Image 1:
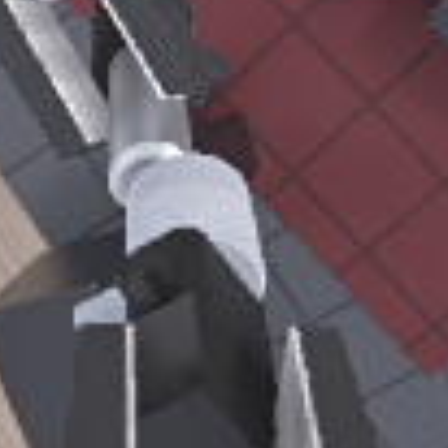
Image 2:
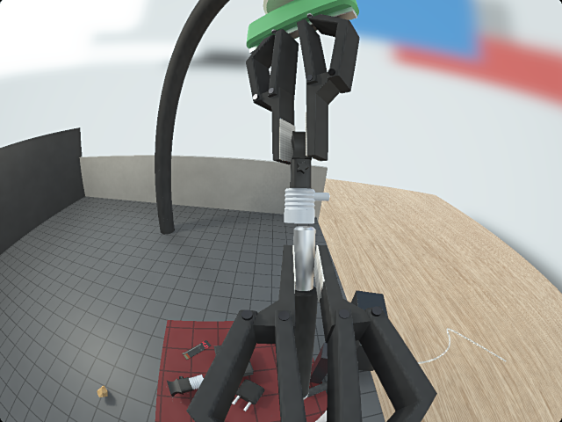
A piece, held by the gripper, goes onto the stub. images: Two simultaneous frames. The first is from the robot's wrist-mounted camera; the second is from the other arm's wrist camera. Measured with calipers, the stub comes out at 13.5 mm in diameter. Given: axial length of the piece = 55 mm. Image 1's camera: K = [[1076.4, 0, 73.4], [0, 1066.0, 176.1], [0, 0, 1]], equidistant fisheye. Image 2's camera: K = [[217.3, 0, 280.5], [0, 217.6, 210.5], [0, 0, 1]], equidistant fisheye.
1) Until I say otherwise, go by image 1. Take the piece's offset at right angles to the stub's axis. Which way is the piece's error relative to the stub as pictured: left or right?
Right
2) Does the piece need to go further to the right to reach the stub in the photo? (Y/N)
N
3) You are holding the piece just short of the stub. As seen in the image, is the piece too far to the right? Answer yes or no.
Yes
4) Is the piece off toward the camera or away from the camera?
away from the camera
